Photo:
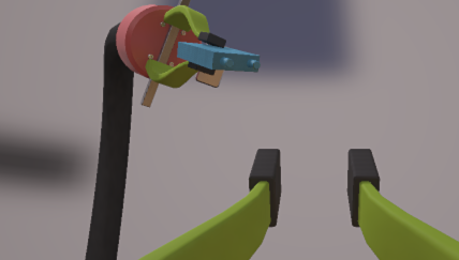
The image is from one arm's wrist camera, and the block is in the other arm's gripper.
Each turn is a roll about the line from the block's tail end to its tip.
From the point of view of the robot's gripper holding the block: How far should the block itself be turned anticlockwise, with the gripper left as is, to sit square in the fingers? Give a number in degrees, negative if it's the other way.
+16.9
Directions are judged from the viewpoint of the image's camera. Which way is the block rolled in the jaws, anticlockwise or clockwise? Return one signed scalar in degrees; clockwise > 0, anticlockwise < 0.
-16.9
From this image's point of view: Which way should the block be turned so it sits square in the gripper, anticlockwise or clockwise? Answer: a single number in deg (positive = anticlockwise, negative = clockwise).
-16.9
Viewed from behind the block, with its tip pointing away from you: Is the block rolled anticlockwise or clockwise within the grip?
clockwise
